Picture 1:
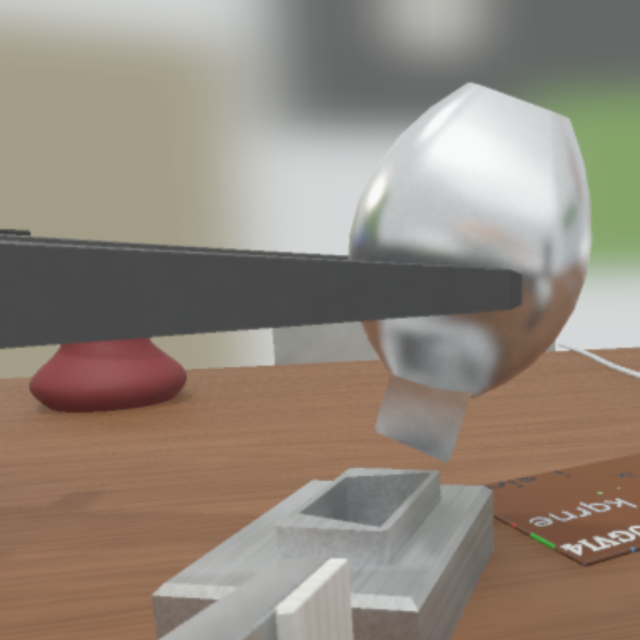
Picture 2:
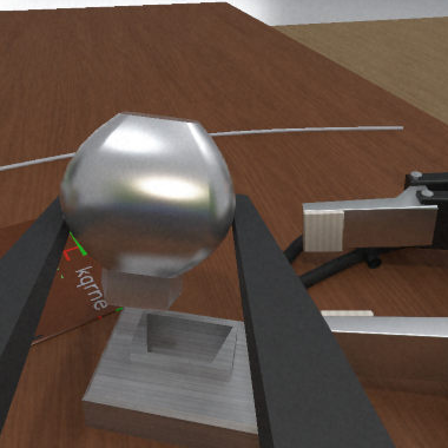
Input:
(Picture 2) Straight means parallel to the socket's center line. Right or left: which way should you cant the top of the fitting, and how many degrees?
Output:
Left, 9 degrees

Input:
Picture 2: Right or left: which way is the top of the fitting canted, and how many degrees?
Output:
Right, 9 degrees

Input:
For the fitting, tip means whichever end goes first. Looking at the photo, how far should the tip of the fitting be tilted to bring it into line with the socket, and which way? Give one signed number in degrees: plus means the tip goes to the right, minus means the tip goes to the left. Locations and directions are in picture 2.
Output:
9°

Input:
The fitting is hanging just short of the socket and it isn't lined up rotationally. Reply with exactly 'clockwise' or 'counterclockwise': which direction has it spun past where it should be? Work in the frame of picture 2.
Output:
counterclockwise

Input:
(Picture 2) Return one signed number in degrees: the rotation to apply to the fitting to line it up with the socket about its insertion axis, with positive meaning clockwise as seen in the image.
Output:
10

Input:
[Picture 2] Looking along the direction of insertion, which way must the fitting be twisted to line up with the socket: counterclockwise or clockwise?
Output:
clockwise

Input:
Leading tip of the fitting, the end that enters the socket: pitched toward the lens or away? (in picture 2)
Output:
Toward the lens

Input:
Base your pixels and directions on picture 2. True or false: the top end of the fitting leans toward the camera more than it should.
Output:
False

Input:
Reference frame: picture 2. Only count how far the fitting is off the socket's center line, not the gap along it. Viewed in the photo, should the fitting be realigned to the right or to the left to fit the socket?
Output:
Right

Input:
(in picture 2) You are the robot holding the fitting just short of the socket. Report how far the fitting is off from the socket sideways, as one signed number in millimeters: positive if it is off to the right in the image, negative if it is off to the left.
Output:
-14.1 mm

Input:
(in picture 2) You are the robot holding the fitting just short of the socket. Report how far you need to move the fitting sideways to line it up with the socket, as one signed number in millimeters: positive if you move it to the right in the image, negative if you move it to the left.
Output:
+14.1 mm

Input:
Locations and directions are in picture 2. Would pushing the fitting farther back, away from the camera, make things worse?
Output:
Yes

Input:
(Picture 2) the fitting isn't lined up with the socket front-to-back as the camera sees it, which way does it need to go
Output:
forward, toward the camera
